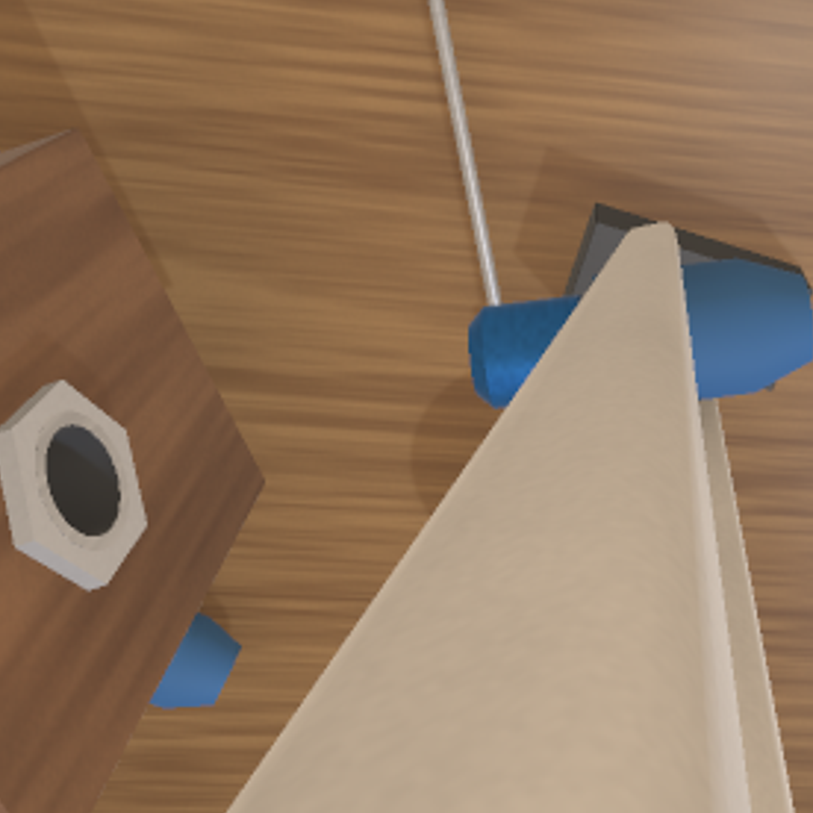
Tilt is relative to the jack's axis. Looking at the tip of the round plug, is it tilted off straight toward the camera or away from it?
Toward

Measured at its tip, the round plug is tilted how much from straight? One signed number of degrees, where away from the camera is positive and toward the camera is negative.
-6°

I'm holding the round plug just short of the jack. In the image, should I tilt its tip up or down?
Down

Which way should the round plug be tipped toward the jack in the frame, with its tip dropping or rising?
dropping

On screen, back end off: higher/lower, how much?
Lower, 11°

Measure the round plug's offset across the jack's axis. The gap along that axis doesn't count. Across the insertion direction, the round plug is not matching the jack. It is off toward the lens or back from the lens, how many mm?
Back from the lens, 6.7 mm.

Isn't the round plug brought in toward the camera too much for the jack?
No
